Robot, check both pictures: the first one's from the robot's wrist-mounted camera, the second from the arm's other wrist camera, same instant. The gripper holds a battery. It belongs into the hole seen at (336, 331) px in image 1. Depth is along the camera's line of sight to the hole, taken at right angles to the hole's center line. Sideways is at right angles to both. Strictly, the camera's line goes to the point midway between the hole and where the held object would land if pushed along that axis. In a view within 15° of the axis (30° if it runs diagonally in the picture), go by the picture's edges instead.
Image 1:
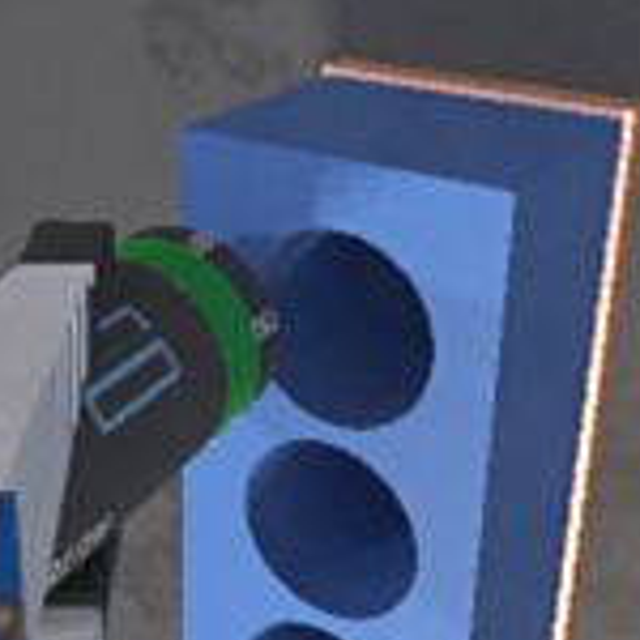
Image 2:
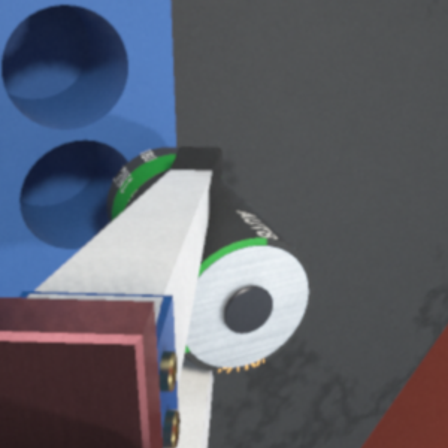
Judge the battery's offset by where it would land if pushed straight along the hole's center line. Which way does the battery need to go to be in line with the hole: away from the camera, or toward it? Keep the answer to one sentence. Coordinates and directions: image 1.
It needs to go toward the camera.
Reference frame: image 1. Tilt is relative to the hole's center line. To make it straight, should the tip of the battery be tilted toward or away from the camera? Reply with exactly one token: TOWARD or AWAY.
TOWARD
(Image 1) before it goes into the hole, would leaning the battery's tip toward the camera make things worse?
no
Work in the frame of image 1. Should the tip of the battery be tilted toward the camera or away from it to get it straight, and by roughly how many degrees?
Toward the camera, 5°
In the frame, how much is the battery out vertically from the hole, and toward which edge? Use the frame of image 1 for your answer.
13.6 mm, toward the top edge
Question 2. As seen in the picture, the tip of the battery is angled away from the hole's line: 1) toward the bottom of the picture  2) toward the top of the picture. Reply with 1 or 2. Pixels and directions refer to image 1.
2
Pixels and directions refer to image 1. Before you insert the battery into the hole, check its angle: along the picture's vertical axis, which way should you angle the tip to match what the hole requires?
Down
